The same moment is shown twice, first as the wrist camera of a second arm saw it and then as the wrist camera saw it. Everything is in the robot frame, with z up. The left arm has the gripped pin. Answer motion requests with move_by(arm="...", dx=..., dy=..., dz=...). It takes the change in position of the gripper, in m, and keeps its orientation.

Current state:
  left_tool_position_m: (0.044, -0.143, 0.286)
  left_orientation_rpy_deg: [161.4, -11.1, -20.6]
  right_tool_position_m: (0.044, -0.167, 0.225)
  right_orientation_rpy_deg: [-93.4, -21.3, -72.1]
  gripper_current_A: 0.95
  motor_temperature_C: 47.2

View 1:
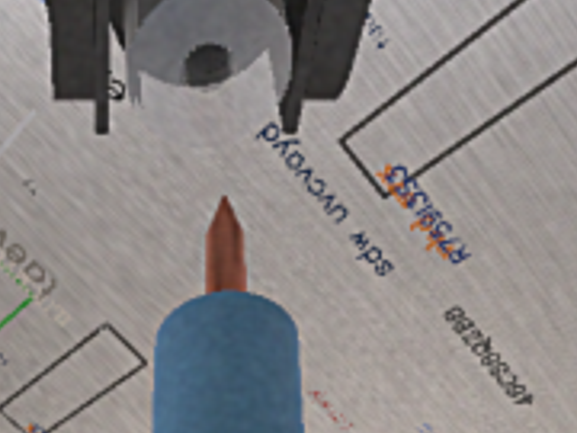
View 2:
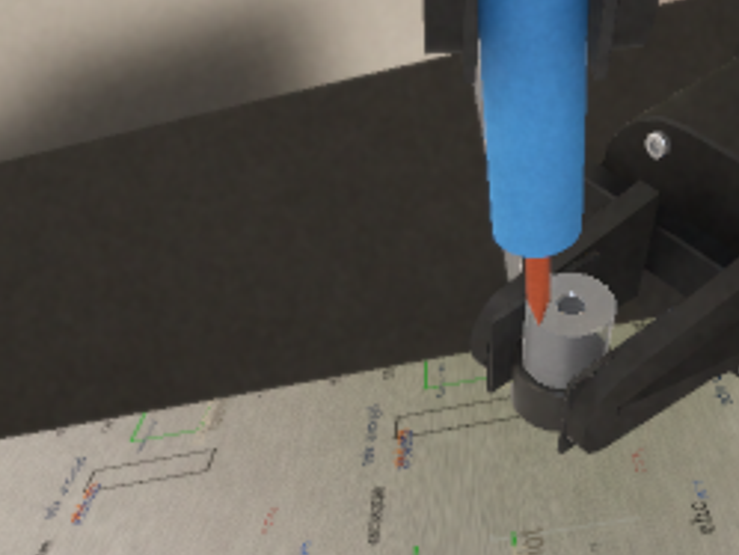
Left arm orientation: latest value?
[161.4, -11.1, -20.6]
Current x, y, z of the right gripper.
(0.044, -0.167, 0.225)
